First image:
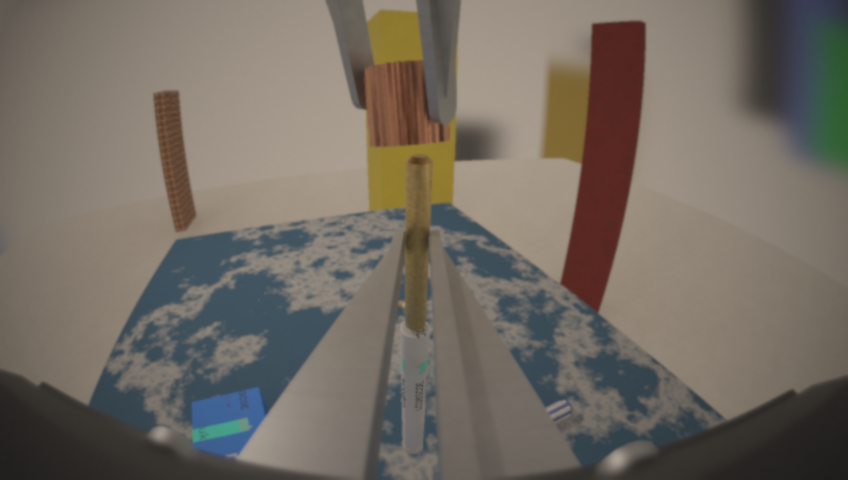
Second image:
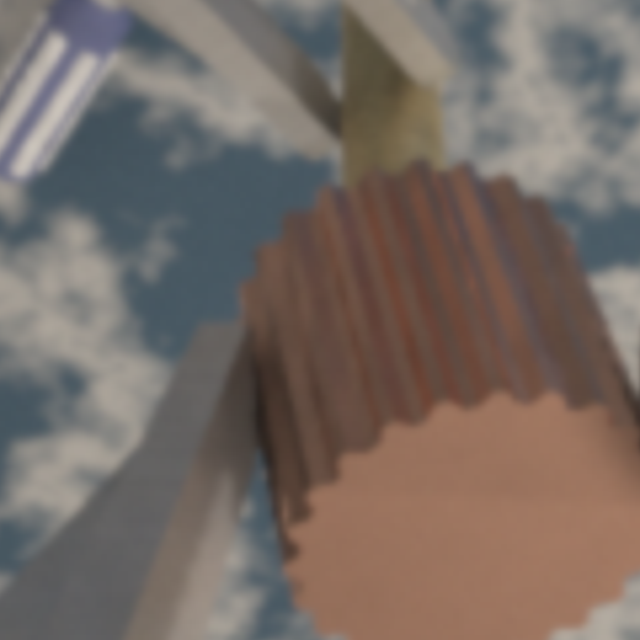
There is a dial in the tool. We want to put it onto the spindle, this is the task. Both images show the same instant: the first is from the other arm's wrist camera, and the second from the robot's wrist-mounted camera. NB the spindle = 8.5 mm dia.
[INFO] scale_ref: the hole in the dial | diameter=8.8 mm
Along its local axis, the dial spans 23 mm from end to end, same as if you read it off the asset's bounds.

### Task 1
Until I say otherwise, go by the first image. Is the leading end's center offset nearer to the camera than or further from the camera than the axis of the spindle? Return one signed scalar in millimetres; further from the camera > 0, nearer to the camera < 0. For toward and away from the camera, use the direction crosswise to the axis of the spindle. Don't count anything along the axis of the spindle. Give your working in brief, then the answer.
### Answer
The first image: leading end at (410, 142), spindle at (419, 155)
The second image: leading end at (408, 301), spindle at (402, 312)
Let g be the gap along the axis, d the offset away from the first image's camera, and s the offset to the right in the first image
s ≈ -3.0 mm
In the first image it looks 4.0 mm out along the axis: 0.97 g + 0.25 d = 4.0
In the second image it looks 0.5 mm across the axis (right is positive): 0.55 d - 0.84 s = 0.5
Solving: g = 5.1 mm, d = -3.7 mm
Answer: -3.7

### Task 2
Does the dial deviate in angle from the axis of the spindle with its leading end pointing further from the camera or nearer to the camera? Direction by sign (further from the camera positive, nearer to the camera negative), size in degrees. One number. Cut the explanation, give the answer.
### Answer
-8

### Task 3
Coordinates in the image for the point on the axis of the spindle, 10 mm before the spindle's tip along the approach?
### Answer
(420, 124)

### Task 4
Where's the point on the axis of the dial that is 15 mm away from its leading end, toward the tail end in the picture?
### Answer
(406, 92)

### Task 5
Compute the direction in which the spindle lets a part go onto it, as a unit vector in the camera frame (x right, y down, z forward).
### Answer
[-0.03, 0.88, 0.47]

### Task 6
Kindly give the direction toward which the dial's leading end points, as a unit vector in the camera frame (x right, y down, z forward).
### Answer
[0.07, 0.93, 0.36]

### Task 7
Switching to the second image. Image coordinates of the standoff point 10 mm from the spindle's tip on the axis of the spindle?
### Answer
(407, 399)

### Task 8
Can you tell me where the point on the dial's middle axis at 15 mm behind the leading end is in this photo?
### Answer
(454, 449)

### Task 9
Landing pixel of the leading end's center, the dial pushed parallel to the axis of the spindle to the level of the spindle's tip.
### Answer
(406, 259)

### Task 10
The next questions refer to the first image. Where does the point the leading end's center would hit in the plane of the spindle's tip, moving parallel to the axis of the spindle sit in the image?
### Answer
(409, 158)

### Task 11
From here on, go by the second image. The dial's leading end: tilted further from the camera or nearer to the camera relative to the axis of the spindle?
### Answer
Nearer

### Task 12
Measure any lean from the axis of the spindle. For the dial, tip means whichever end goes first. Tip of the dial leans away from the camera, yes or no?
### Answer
No
